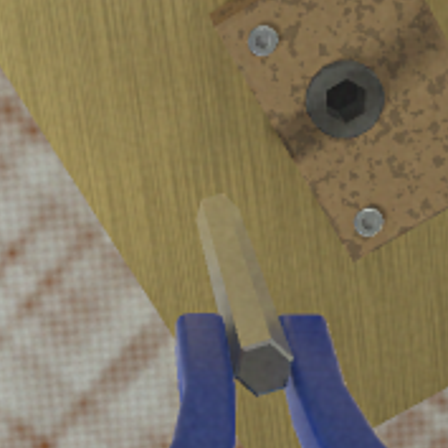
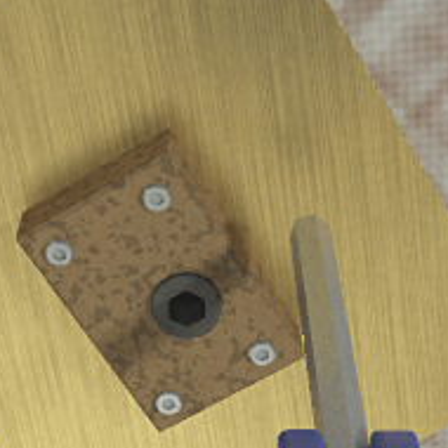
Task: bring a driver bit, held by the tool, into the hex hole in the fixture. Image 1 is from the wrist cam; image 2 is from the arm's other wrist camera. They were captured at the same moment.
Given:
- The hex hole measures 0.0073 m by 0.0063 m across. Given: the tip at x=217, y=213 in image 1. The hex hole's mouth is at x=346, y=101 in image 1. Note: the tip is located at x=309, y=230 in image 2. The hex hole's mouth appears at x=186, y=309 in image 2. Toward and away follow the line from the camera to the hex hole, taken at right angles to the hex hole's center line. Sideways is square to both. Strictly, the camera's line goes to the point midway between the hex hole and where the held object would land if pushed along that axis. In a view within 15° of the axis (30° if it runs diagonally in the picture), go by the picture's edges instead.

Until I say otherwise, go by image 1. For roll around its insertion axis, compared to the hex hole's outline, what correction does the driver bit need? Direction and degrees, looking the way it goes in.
Counterclockwise 13.9°
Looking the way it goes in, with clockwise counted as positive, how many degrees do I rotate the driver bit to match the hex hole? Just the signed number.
-13.9
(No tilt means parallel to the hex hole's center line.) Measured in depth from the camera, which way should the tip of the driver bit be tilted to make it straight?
Toward the camera
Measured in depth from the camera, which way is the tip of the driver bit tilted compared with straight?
Away from the camera
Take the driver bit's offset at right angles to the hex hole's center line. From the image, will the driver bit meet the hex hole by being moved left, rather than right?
No
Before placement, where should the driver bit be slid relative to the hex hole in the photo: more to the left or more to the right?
It should be slid more to the right.
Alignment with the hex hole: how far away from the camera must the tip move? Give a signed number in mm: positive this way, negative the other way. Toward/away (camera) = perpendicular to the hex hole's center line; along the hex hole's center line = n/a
-6.7
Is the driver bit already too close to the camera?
No
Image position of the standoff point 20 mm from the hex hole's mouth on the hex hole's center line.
x=368, y=133
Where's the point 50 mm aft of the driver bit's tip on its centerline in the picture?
x=244, y=302
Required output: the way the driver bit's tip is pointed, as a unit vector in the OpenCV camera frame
[-0.01, -0.22, 0.98]
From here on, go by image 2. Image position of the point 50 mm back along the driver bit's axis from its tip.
x=337, y=410
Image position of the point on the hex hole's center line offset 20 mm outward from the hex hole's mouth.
x=185, y=366
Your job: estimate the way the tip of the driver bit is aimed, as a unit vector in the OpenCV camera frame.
[-0.03, -0.54, 0.84]
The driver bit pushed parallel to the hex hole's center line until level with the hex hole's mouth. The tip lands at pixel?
x=307, y=219
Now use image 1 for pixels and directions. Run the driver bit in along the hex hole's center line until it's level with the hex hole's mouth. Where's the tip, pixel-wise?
x=214, y=204
